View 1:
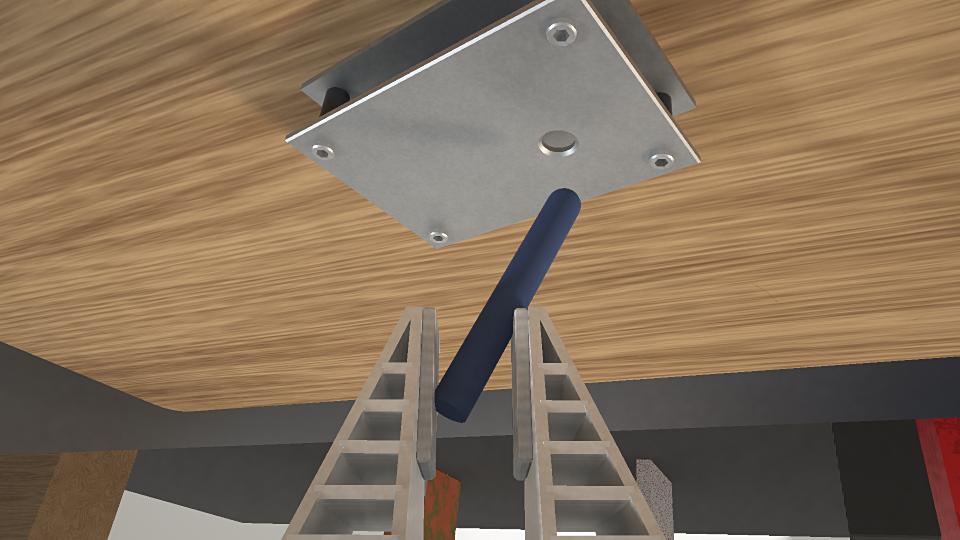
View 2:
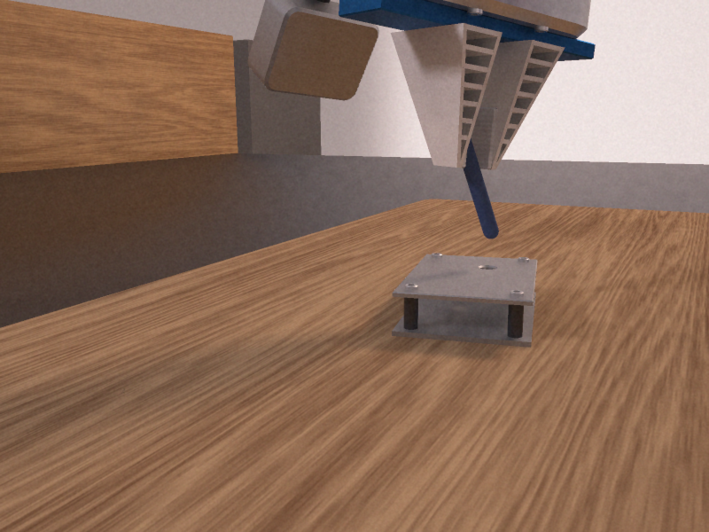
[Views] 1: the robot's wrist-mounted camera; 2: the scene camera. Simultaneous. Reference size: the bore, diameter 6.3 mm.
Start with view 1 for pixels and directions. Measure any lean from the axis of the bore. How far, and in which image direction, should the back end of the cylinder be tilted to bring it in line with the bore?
21.0° to the right
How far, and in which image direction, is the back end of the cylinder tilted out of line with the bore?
21.0° to the left
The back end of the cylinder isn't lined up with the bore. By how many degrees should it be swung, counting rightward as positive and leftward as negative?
+21.0°
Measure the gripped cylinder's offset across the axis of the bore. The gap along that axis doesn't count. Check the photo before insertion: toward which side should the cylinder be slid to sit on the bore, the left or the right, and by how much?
The left, 2.5 mm
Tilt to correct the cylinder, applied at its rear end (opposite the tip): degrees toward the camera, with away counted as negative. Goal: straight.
-6.4°
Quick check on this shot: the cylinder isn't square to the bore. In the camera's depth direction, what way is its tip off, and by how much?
Away from the camera, 6.4°
